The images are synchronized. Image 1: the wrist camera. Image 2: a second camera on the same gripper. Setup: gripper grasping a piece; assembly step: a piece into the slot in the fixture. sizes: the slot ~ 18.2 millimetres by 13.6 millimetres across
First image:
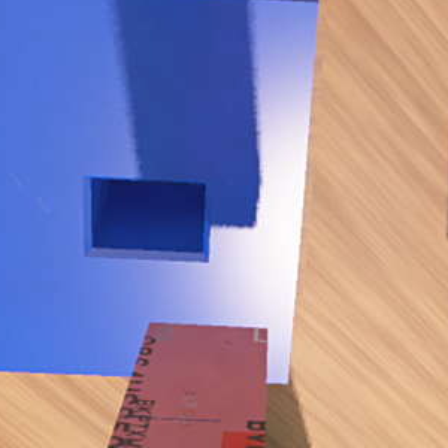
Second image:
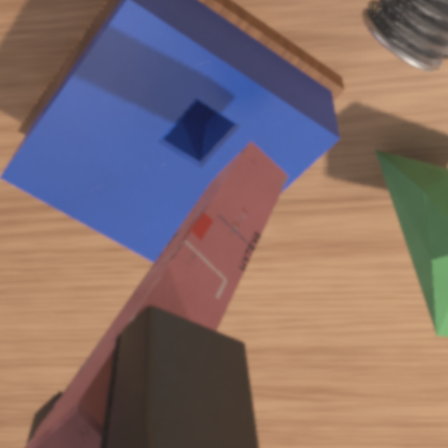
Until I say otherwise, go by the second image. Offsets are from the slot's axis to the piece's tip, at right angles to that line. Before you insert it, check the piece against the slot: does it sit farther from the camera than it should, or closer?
Closer

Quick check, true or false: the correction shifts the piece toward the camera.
False

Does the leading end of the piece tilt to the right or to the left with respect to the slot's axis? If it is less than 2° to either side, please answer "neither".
right

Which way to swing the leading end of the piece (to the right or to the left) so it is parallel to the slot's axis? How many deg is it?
17° left

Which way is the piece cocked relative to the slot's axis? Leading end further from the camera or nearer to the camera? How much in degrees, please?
10° further

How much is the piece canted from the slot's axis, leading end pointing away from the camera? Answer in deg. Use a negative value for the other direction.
10
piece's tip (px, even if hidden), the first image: (206, 365)
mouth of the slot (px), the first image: (147, 219)
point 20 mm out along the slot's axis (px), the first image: (129, 301)
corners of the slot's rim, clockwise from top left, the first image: (89, 181), (205, 187), (202, 257), (90, 252)
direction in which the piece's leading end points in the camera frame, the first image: [-0.04, -0.08, 1.00]
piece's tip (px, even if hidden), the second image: (249, 177)
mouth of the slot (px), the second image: (198, 134)
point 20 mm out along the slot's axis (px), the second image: (189, 182)
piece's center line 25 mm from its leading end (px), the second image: (215, 235)
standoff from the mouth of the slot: 20.0 mm
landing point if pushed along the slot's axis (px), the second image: (251, 128)
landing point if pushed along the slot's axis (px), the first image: (216, 278)

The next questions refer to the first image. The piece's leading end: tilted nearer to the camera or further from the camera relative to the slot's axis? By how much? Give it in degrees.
19° further
